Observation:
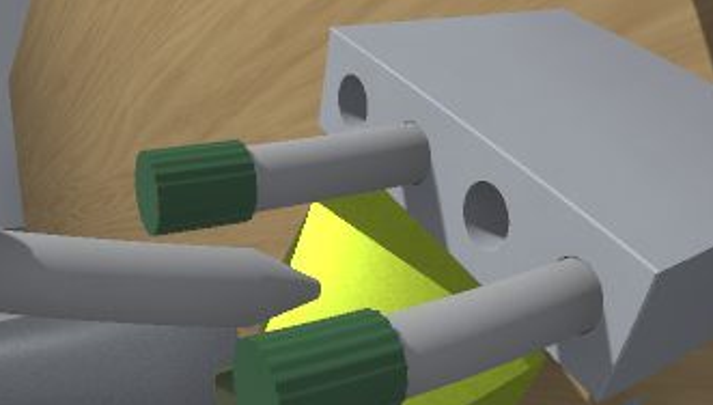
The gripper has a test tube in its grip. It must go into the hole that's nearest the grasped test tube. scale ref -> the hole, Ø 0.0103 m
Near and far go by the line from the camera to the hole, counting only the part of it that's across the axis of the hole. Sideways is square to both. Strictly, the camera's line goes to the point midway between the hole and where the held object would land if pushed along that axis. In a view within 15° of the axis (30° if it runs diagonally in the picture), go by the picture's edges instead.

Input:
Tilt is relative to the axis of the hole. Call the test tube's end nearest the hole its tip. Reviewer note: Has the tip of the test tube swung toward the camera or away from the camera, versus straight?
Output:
The tip has swung 4.0° toward the camera.
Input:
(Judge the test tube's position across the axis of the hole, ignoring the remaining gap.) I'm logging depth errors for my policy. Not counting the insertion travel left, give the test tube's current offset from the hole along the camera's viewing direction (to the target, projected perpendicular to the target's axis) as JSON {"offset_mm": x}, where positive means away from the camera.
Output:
{"offset_mm": -1.0}
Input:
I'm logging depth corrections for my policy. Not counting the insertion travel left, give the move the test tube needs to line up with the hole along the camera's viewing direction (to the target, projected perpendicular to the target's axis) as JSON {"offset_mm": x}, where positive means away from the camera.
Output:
{"offset_mm": 1.0}
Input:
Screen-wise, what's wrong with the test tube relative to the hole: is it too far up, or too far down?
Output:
It's too far down on the screen.
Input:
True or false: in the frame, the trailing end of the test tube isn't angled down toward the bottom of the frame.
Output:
True
